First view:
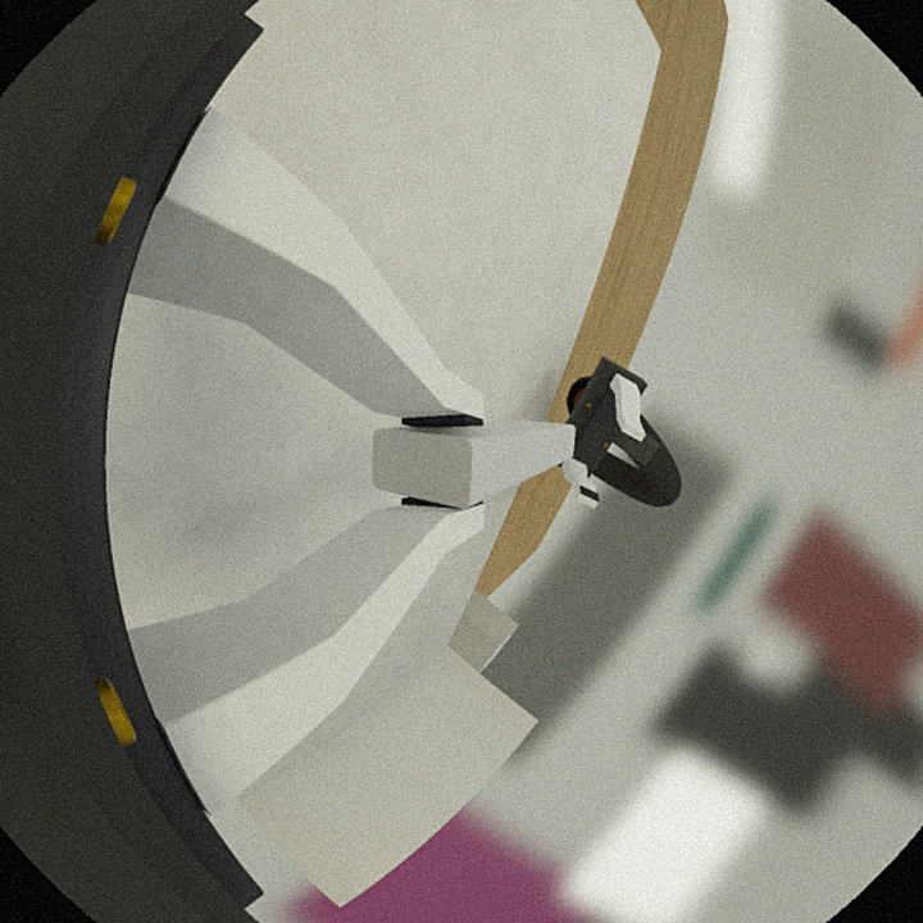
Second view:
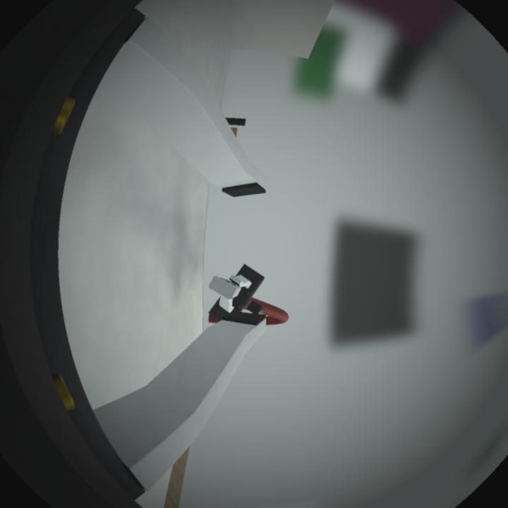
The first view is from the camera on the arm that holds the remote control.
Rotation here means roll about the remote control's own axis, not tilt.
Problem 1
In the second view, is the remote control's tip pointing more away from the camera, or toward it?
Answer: toward

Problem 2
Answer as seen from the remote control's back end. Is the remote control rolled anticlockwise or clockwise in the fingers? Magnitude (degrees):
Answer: 8° clockwise
